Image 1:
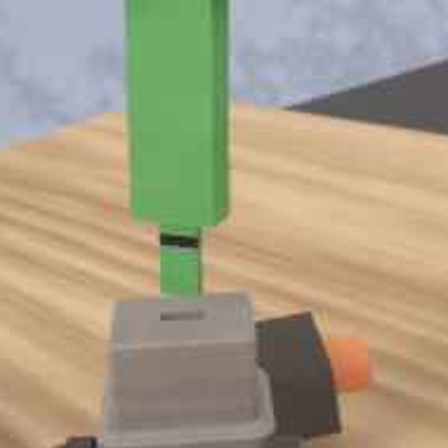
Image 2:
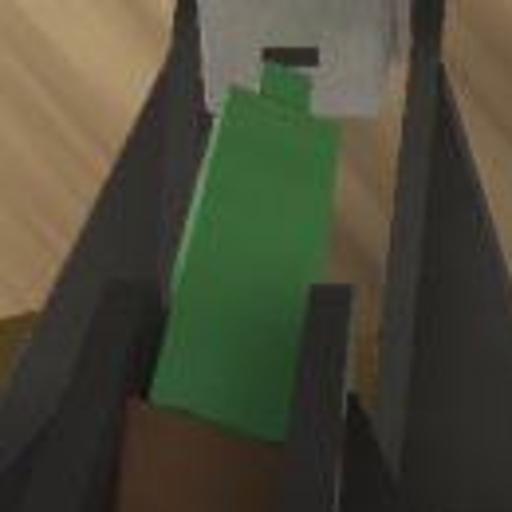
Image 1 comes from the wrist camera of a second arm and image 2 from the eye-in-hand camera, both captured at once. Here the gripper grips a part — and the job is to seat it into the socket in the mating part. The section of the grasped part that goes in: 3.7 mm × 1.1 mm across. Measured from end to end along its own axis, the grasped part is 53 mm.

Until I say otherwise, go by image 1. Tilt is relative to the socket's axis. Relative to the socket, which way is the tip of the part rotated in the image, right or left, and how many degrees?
Left, 1.6 degrees

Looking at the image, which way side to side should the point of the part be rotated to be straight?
Right

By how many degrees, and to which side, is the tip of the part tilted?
1.6° to the left

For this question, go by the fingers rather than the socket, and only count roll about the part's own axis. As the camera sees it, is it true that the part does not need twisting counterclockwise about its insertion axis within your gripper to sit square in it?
No

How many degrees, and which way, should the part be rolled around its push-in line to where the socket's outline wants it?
23.1° counterclockwise.

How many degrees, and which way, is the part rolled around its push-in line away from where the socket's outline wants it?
23.1° clockwise.

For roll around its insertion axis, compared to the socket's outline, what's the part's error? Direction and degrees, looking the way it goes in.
Clockwise 23.1°

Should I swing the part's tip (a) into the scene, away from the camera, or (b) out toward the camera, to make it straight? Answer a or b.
a

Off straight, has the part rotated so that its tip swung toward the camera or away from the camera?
Toward the camera
